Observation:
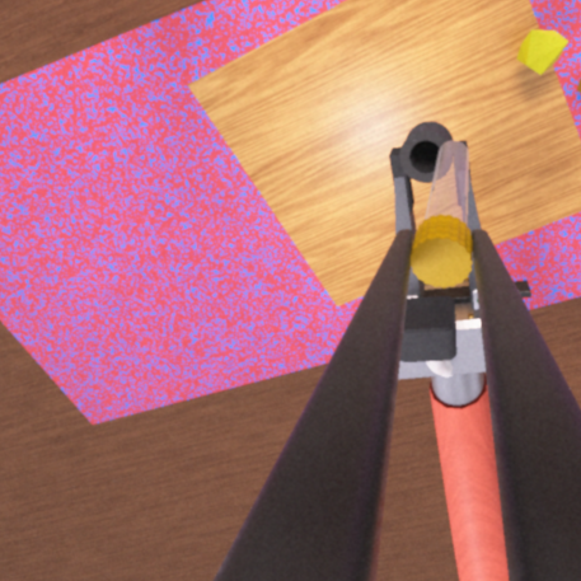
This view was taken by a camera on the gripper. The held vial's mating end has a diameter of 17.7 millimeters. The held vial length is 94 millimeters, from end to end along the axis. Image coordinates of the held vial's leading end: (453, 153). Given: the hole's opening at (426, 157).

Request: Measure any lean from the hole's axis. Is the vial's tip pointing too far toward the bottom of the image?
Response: No
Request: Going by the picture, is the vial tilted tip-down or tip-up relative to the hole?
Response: tip-up
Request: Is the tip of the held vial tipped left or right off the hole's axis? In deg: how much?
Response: Right, 4°
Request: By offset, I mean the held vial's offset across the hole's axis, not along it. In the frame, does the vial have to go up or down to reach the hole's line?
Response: It has to go down in the frame.
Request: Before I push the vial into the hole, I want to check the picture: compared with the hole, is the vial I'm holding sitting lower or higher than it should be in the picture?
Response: higher
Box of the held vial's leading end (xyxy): [440, 141, 467, 166]
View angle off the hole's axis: 10°
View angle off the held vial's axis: 24°
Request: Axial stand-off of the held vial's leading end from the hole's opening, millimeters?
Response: Unclear when looking along the axis: roughly 0 to 21 mm. A side view would help.
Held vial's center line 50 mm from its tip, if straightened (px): (456, 172)
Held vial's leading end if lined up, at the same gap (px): (425, 159)
